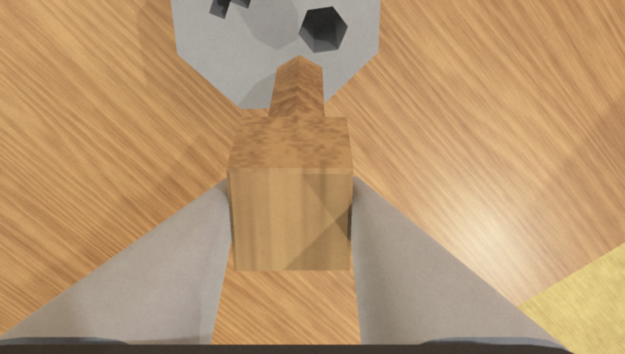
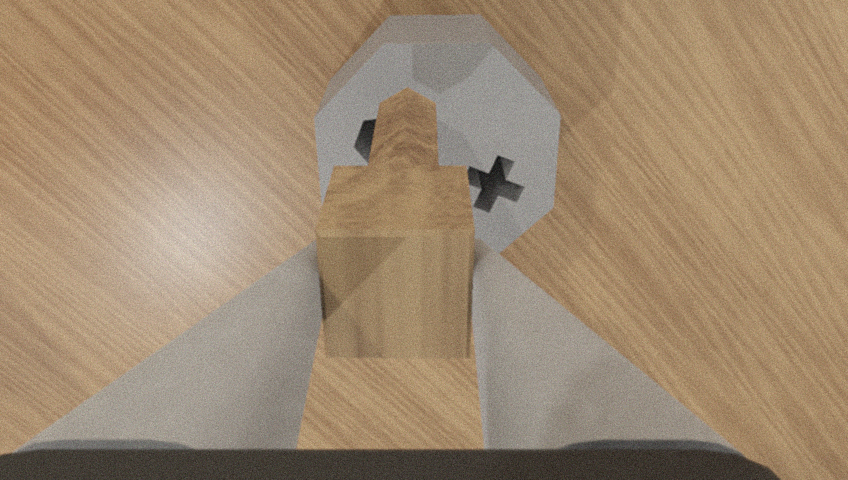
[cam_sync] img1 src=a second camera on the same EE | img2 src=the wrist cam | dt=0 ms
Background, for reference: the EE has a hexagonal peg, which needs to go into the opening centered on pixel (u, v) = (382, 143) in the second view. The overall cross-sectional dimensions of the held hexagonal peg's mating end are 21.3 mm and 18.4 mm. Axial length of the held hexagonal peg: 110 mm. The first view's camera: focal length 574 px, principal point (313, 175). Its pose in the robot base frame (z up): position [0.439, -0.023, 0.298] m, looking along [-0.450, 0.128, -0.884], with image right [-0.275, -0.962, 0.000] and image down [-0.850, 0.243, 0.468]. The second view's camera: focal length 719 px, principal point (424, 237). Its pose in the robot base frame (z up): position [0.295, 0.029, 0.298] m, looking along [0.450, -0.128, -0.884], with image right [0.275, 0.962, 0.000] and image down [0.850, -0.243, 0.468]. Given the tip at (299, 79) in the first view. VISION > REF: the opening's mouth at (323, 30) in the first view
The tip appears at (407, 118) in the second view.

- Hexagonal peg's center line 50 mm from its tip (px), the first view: (296, 127)
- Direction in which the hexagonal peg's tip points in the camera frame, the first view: [0.00, -0.47, 0.88]
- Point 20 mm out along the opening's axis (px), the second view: (379, 163)
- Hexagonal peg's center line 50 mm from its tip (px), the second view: (404, 178)
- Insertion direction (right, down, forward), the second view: [0.00, -0.47, 0.88]
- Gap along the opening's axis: 19 mm
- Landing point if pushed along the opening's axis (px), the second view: (408, 100)
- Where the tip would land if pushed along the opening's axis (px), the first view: (300, 65)
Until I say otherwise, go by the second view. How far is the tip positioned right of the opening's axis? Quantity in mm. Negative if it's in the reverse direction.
+8
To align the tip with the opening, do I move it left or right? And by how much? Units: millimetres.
Left, 8 mm
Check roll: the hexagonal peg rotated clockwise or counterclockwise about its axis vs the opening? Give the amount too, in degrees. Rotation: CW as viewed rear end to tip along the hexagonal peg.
Counterclockwise, 22°
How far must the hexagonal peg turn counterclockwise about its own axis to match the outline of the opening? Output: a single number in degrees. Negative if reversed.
-22
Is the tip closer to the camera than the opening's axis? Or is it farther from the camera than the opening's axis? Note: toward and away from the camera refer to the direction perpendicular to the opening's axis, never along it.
Closer
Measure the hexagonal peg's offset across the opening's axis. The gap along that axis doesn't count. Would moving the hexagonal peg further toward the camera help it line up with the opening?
No
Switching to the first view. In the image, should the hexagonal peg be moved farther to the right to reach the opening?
Yes
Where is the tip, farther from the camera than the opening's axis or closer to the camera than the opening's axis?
Farther
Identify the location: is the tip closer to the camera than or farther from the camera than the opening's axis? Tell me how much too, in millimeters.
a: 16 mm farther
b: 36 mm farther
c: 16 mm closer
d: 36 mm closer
a
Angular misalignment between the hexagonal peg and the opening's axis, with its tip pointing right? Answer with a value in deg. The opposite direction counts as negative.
0
